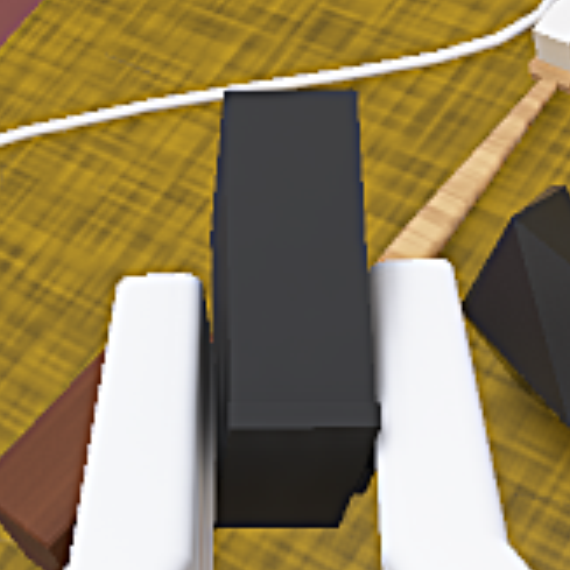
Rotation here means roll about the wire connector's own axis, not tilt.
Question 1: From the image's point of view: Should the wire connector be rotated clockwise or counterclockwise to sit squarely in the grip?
counterclockwise

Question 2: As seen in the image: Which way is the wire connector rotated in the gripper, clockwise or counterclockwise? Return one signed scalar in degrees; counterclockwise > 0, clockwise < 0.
-8.5

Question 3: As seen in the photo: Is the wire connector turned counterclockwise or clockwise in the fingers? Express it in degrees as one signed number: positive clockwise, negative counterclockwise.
8.5

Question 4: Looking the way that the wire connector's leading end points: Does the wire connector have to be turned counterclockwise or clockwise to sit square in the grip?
counterclockwise
